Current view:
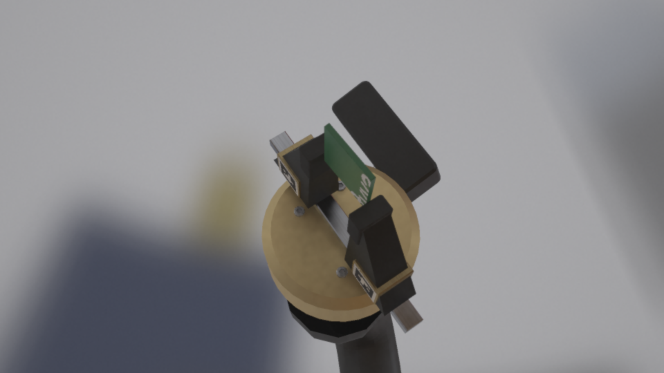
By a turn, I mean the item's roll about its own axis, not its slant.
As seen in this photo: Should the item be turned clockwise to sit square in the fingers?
yes

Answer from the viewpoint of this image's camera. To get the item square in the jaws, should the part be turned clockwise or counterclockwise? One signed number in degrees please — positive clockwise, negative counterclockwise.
4

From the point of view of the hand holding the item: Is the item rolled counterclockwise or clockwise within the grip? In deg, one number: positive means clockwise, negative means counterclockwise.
4
